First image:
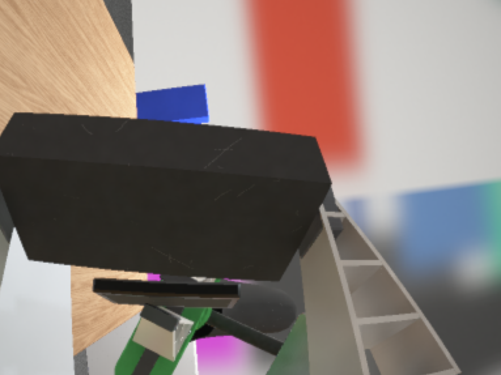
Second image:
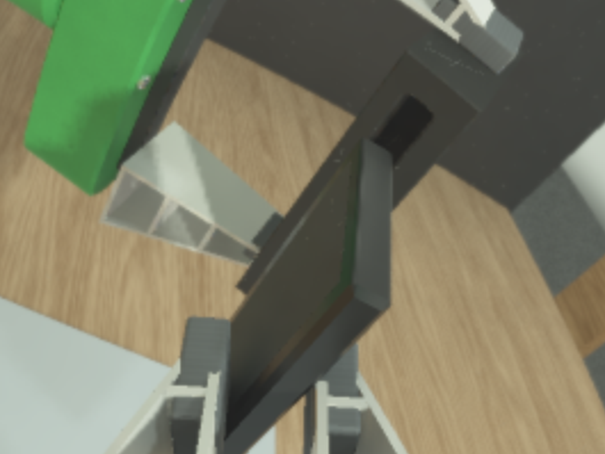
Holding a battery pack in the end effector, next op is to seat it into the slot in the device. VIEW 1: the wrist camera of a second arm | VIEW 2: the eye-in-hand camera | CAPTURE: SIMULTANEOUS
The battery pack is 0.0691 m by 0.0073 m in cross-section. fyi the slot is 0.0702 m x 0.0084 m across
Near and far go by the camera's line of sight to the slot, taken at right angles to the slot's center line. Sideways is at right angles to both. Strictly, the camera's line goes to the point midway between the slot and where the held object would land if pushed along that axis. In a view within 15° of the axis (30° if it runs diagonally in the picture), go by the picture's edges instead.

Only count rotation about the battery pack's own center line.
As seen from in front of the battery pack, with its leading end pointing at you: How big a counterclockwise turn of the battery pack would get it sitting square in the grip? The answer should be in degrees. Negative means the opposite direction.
-25

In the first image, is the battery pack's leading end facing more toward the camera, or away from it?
toward

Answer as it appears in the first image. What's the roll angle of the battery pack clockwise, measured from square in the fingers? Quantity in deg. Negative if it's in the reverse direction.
-25
